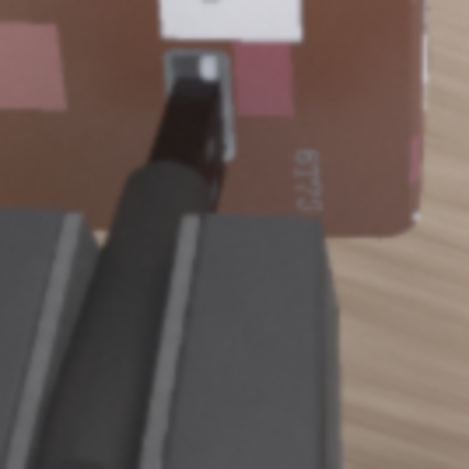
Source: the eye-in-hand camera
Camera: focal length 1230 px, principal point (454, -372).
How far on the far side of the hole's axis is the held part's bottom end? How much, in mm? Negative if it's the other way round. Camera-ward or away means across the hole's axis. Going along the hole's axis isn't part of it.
1
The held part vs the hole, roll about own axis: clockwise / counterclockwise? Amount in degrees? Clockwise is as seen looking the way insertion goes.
0°
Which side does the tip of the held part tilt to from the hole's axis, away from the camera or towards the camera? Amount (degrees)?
0°
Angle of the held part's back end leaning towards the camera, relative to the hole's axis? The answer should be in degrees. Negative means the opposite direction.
0
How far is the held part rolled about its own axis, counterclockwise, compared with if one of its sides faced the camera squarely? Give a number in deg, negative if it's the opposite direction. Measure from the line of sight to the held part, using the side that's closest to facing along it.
16
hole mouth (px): (199, 105)
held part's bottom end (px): (201, 124)
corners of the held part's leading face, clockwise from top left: (174, 75), (220, 76), (227, 171), (182, 170)
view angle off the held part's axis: 45°
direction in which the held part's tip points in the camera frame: [0.02, -0.37, 0.93]
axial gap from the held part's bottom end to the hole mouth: 1 mm
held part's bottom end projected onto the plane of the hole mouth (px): (203, 116)
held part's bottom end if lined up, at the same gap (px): (197, 113)
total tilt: 0°
